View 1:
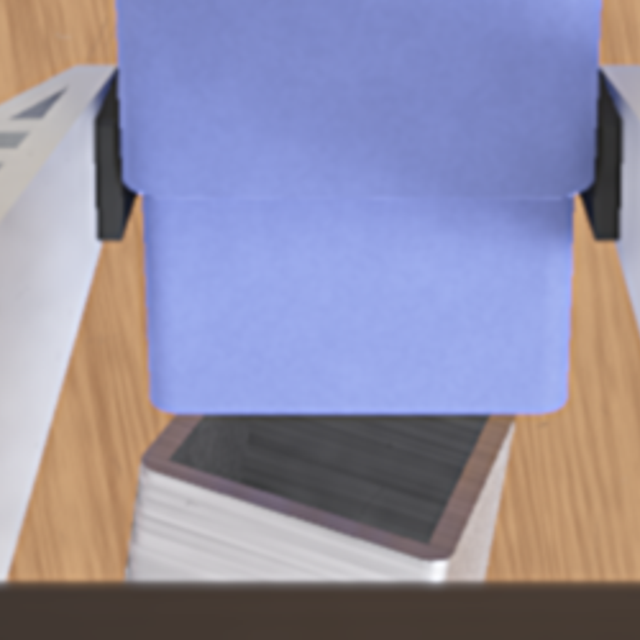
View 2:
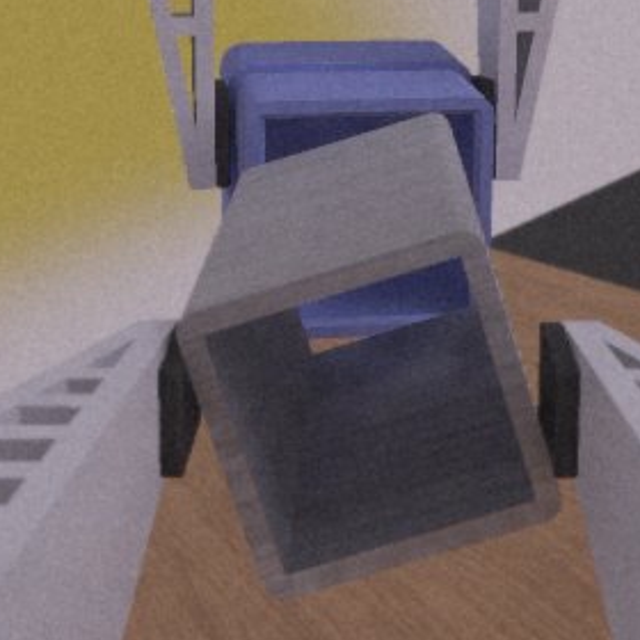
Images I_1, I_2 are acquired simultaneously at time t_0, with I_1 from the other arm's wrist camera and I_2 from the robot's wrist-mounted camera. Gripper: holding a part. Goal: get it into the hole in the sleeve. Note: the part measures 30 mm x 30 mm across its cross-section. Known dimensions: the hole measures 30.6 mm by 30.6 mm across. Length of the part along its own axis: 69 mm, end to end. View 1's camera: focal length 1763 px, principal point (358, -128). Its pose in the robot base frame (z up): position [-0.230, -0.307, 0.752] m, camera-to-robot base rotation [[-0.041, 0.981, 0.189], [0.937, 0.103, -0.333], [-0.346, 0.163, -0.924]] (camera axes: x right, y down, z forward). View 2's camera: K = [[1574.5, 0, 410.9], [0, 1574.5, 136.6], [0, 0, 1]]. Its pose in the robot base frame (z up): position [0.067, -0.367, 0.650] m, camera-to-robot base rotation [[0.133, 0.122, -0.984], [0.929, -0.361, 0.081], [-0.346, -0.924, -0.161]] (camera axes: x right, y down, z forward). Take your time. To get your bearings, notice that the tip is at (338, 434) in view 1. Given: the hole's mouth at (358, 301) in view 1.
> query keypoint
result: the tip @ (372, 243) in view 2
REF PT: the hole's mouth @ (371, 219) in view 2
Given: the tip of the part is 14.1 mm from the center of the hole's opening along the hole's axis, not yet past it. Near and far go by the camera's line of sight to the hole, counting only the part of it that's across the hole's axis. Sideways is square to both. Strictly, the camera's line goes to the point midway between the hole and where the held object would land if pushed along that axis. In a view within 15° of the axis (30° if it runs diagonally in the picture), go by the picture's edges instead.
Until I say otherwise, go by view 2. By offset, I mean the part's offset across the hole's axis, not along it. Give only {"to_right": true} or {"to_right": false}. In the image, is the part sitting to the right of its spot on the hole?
{"to_right": false}
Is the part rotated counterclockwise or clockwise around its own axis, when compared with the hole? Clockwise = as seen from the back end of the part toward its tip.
counterclockwise
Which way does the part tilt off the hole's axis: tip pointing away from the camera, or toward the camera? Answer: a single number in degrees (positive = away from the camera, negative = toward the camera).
7
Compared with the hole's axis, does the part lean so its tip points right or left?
right
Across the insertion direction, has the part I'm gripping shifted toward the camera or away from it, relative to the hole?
It has shifted toward the camera.
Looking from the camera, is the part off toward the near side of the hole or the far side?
Near side
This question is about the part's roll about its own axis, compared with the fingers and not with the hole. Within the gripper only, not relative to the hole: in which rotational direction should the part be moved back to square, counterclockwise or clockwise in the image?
Clockwise
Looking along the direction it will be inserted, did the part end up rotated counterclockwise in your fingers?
Yes
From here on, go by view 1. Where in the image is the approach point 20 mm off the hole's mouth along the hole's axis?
(358, 480)
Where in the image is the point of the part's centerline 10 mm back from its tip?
(323, 524)
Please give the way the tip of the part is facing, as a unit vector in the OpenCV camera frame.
[0.15, -0.96, -0.24]
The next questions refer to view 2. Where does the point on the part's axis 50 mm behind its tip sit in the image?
(371, 356)
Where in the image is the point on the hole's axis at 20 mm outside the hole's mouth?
(393, 261)
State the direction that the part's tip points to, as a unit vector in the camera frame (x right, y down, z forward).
[-0.02, -0.17, 0.98]
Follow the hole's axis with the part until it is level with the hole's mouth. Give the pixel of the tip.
(357, 215)
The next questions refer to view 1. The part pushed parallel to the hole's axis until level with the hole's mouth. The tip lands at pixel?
(337, 305)
